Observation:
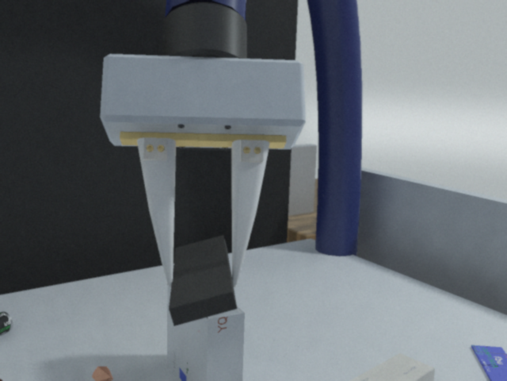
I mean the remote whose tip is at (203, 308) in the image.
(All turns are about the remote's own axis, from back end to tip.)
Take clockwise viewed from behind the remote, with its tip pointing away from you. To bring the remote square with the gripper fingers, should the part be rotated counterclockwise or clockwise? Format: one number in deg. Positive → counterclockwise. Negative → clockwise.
16.0

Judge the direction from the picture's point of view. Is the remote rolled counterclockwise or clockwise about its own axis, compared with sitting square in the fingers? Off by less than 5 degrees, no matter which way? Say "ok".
counterclockwise

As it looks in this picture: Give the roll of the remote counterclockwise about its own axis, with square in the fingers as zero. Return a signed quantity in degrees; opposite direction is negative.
16.0
